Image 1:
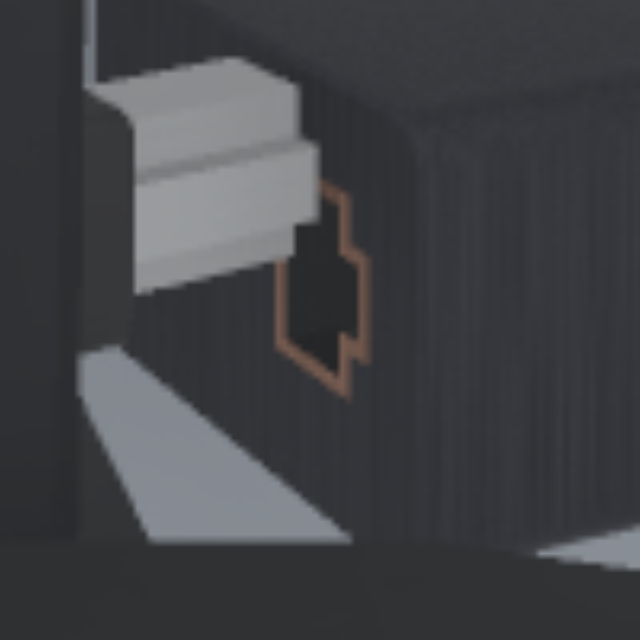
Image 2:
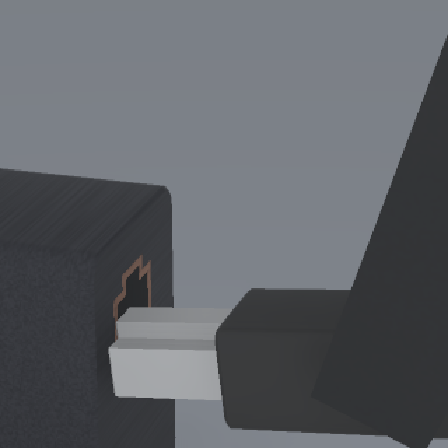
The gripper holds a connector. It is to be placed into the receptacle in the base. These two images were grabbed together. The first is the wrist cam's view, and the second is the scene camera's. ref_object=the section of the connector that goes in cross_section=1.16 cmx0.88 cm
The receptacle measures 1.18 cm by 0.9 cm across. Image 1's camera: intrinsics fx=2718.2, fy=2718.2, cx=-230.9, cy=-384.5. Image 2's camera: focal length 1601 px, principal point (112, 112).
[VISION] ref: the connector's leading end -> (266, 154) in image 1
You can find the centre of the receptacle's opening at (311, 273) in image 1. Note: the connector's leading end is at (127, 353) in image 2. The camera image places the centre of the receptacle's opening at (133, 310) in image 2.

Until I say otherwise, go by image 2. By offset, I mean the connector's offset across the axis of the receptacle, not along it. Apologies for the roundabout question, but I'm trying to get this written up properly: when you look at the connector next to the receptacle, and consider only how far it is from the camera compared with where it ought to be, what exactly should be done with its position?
Move it farther from the camera
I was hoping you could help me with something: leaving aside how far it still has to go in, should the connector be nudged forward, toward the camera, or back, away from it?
back
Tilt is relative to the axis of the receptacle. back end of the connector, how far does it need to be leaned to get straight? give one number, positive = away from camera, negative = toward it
+4°
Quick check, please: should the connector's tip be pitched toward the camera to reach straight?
Yes
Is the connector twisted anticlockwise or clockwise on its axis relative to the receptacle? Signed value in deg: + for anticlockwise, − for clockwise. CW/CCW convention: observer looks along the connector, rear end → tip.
-1
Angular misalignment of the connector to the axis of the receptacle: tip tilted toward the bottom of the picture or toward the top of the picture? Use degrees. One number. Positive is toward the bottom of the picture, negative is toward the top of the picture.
6
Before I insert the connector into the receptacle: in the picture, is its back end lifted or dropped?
Lifted
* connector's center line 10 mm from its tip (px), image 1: (142, 182)
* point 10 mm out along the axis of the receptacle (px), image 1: (177, 298)
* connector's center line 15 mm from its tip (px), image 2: (237, 357)
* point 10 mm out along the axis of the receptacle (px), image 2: (204, 320)
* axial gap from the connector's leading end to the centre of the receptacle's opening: 1.9 mm
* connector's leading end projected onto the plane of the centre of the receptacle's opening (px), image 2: (113, 351)
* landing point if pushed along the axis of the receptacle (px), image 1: (291, 150)
